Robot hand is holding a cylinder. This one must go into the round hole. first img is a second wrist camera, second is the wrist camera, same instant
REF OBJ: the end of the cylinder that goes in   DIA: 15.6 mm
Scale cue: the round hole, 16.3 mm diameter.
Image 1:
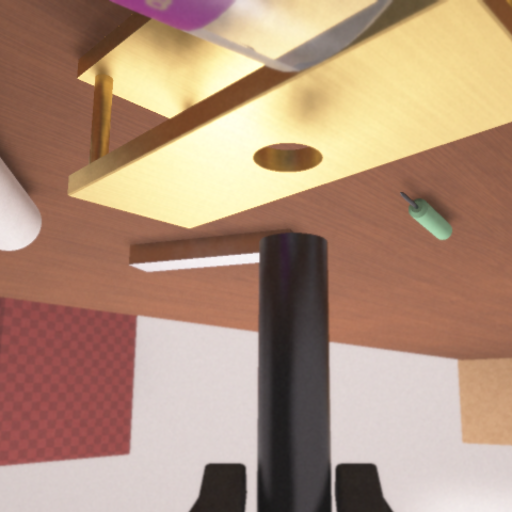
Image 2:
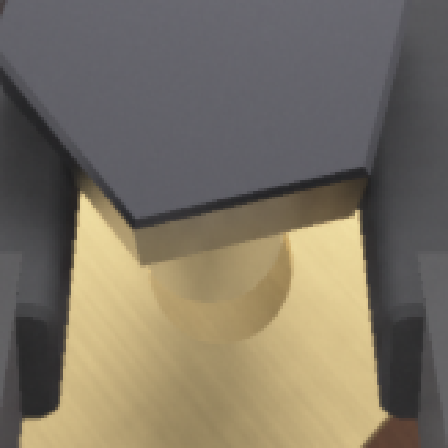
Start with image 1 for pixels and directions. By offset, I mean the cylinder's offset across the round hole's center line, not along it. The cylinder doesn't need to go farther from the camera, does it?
No, it doesn't.
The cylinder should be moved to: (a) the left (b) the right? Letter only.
a
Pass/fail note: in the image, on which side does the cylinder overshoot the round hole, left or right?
Right
